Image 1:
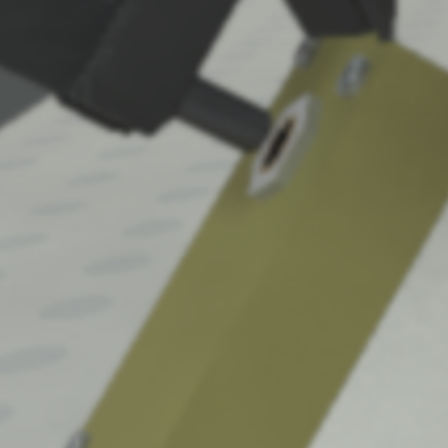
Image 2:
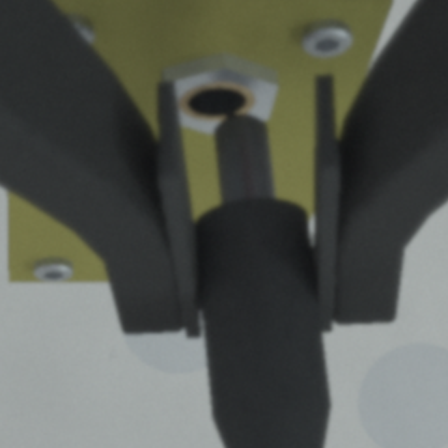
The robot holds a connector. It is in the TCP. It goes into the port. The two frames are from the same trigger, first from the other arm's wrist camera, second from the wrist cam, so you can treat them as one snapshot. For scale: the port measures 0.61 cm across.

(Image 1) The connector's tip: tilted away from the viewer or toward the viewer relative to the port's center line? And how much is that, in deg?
Away, 2.3°

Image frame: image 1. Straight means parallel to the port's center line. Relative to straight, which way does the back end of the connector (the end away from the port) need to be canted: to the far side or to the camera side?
Far side

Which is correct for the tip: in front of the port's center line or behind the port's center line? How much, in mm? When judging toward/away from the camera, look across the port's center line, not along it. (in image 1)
In front, 2.1 mm

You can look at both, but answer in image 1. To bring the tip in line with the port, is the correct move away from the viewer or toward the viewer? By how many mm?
Away, 2.1 mm
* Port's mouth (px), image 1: (278, 144)
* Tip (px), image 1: (264, 135)
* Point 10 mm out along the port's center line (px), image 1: (197, 102)
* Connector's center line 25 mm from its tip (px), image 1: (50, 29)
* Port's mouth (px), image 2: (217, 102)
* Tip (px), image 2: (239, 122)
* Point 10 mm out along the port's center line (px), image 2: (222, 191)
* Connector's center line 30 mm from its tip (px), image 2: (271, 406)
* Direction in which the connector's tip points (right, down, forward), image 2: [-0.10, -0.94, 0.33]
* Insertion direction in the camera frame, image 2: [-0.06, -0.94, 0.35]
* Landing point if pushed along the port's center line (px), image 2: (238, 101)
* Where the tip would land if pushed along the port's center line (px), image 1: (283, 145)

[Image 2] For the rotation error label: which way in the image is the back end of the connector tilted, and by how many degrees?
Right, 2.2°

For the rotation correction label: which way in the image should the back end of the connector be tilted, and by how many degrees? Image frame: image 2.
Left, 2.2°
